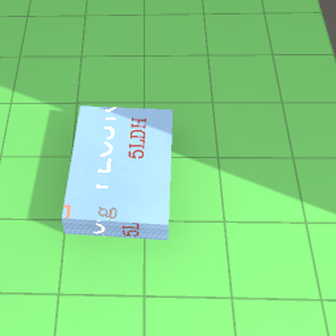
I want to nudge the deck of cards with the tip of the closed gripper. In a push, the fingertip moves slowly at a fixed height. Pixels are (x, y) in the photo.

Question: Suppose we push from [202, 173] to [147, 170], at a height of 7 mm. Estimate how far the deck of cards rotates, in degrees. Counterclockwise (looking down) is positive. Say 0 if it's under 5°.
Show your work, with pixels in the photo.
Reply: In the photo, it goes mostly left.
The center of mass is at [121, 168].
The push's line passes through the center of mass.
Pushing left, through the center of mass, slides it with almost no turn.
Answer: 0
